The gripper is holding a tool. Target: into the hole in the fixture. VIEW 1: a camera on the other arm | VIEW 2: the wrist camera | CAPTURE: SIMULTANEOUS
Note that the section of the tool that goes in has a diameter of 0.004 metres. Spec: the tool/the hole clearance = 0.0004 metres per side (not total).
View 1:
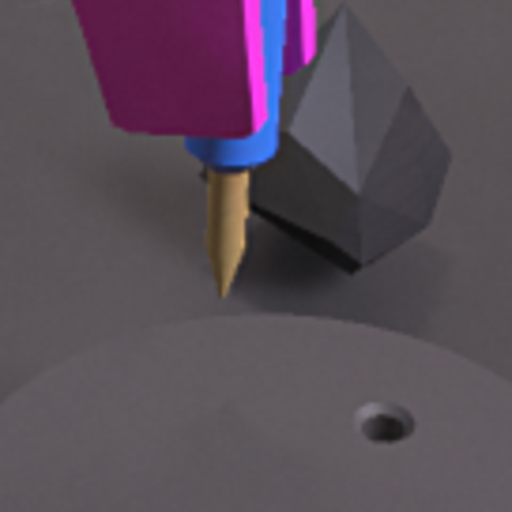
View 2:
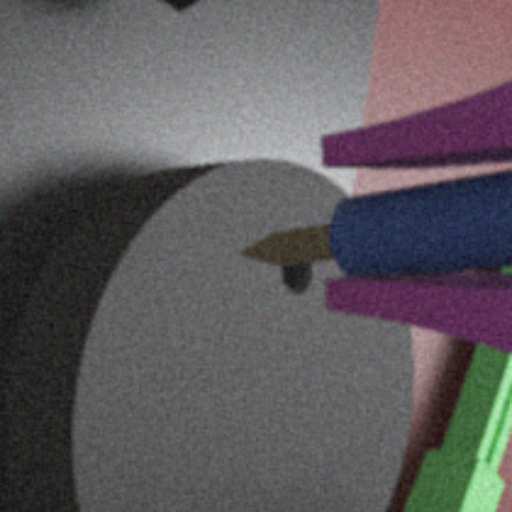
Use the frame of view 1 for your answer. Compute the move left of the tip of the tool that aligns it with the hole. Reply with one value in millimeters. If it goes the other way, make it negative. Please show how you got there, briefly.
Leading end at (221, 296), hole at (384, 422)
Gap along the axis ≈ 8.5 mm
Pushed straight in, it lands at (221, 360)
Its miss has a component of 166.0 px left
Scale that way ≈ 9.3 px/mm
Offset = 166.0 / 9.3 = 17.8 mm
Answer: -17.8
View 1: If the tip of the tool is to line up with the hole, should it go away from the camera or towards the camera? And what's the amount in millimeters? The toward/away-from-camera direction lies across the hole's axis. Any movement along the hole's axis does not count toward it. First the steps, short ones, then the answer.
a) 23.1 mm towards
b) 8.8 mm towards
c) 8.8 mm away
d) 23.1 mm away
View 1: leading end at (221, 296), hole at (384, 422)
View 2: leading end at (242, 253), hole at (297, 271)
Let g be the gap along the axis, d the offset away from view 1's camera, and s the offset to the right in view 1
s ≈ -17.8 mm
In view 1 it looks 11.4 mm out along the axis: 0.76 g + 0.65 d + 0.05 s = 11.4
In view 2 it looks -2.0 mm across the axis (down is positive): -0.94 d - 0.35 s = -2.0
Solving: g = 8.7 mm, d = 8.8 mm
Answer: b
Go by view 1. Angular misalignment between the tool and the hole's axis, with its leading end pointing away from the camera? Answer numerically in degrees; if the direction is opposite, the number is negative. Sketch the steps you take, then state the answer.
If it were straight, the tool would be seen about 54° from end-on
It's seen about 59° from end-on
Its rear end leans 59 - 54 = 5° away from the camera, so its leading end points towards the camera
Answer: -5
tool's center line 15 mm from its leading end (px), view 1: (228, 165)
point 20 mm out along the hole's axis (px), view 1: (401, 264)
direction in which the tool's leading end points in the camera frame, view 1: [-0.07, 0.76, 0.65]
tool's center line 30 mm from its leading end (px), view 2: (456, 225)
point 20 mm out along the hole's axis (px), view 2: (415, 273)
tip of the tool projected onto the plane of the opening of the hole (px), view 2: (193, 253)
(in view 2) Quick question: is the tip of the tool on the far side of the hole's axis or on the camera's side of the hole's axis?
camera's side
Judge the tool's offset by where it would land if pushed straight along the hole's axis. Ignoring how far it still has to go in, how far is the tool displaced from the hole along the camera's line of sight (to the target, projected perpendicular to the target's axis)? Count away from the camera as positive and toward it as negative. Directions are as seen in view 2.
-19.8 mm
